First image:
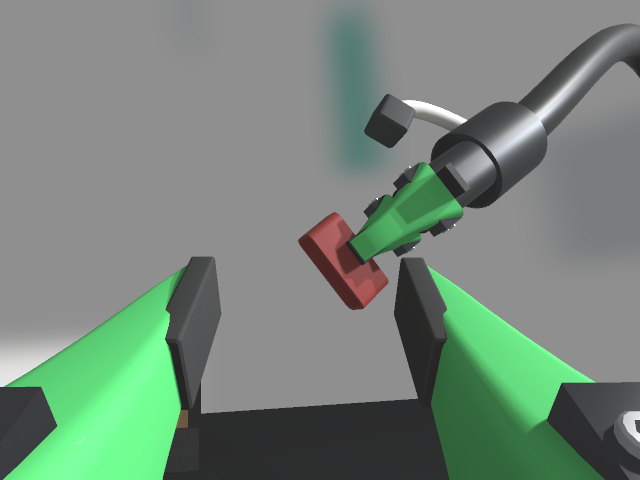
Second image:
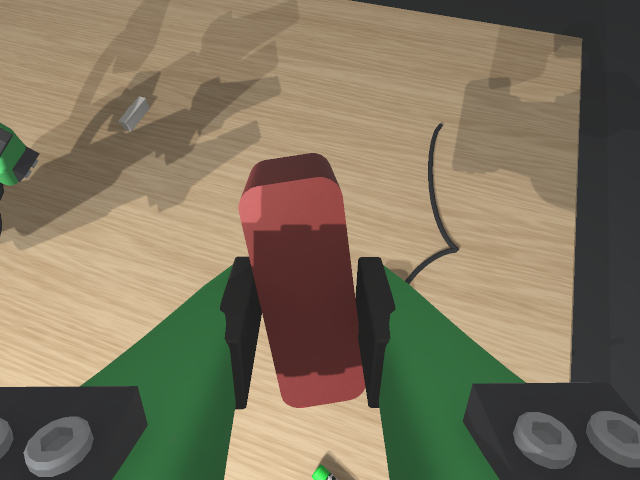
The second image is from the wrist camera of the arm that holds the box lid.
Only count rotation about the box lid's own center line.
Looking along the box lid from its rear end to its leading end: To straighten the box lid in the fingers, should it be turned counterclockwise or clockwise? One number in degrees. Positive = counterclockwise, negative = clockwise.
-9
